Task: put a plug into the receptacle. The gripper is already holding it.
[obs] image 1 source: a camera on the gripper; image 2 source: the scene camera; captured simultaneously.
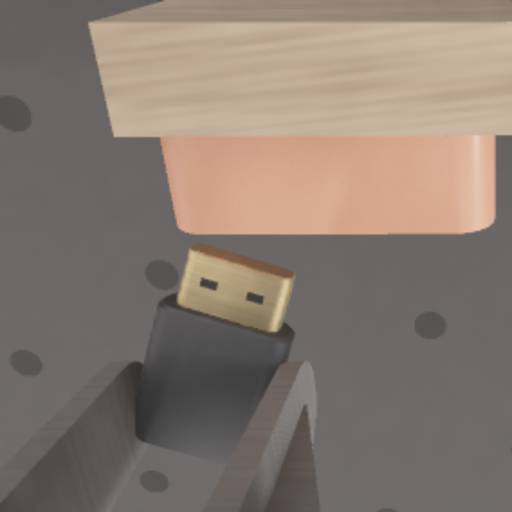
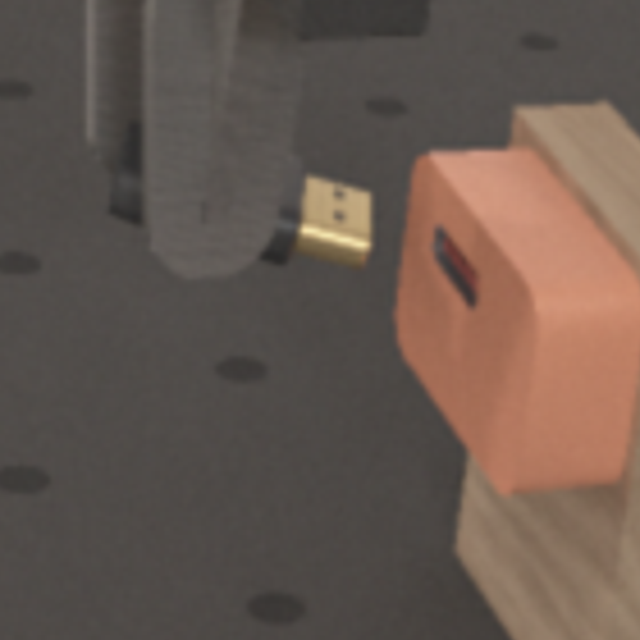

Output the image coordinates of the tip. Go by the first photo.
x=244, y=260
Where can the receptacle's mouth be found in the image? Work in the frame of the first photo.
x=310, y=209
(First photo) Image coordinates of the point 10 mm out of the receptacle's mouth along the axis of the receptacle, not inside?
x=317, y=267
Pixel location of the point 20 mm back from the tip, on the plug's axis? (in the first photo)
x=214, y=372
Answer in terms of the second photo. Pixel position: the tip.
x=365, y=231
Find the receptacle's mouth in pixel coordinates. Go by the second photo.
x=455, y=266
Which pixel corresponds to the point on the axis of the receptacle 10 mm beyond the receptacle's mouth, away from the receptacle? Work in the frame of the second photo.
x=384, y=271
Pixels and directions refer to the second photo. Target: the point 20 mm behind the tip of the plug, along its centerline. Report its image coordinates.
x=220, y=192
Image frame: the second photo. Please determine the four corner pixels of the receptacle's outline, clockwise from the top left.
x=436, y=218, x=480, y=276, x=475, y=315, x=431, y=256
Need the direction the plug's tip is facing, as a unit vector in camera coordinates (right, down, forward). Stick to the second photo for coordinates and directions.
[0.92, 0.28, 0.29]
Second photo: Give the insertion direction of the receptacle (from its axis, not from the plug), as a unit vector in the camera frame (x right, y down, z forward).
[0.86, -0.04, 0.50]
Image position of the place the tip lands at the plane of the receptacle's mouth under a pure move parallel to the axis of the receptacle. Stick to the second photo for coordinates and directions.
x=426, y=227
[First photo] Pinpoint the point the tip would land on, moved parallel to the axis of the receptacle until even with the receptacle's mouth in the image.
x=235, y=209
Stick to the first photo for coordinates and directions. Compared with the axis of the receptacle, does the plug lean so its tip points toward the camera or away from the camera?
away
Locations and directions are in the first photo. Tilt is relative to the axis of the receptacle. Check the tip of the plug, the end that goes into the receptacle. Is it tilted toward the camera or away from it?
Away from it
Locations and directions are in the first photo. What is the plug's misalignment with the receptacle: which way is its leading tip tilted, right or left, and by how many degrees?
Right, 21 degrees
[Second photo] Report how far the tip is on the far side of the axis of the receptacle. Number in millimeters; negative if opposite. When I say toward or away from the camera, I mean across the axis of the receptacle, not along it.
10
